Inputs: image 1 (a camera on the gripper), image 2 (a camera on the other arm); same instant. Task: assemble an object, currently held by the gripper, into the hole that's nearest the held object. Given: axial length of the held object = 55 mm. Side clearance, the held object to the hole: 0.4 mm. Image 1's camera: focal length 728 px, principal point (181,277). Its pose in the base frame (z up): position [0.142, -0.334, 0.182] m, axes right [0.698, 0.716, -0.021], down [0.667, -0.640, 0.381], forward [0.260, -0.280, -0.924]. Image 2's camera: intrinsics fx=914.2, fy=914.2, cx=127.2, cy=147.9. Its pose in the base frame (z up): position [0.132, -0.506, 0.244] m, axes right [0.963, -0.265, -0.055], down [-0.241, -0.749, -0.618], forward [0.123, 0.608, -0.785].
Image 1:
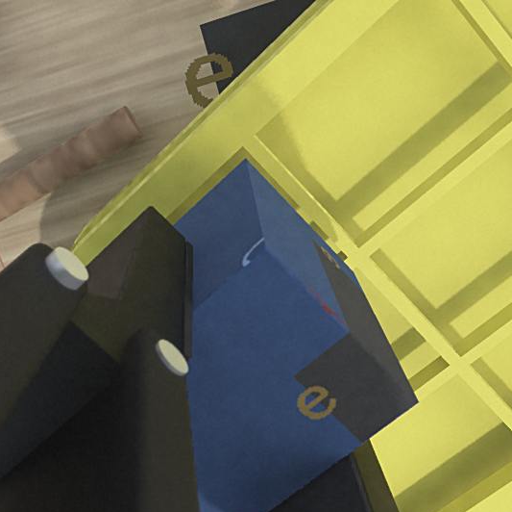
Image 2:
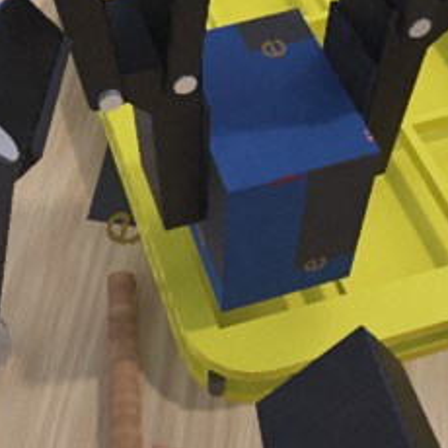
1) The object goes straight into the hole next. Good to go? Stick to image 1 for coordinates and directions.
Yes. It's lined up and straight, so guide it straight in.
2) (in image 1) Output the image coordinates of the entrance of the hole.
(218,272)
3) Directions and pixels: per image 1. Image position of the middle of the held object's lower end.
(220,285)
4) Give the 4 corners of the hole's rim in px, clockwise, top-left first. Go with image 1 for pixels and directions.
(92,286), (242,146), (348,257), (197,382)
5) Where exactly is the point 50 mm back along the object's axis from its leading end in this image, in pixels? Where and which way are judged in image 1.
(226,404)
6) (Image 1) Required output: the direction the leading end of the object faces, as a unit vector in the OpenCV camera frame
[0.03, -0.38, 0.92]
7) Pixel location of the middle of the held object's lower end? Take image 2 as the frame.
(254,222)
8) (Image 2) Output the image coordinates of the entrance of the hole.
(252,238)
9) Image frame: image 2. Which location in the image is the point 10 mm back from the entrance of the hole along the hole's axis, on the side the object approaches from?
(253,218)
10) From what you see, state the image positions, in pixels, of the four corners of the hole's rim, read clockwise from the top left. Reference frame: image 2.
(166,187), (280,158), (346,293), (219,329)
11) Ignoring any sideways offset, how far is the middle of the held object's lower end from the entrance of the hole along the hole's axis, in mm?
8.1 mm
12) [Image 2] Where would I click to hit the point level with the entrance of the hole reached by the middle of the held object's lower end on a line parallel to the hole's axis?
(252,237)
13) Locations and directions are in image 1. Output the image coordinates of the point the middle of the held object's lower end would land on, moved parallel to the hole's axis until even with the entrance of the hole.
(219,272)
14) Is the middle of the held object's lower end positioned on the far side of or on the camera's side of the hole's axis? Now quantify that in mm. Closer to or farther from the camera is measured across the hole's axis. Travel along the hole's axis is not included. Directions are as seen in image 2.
Far side, 0.1 mm
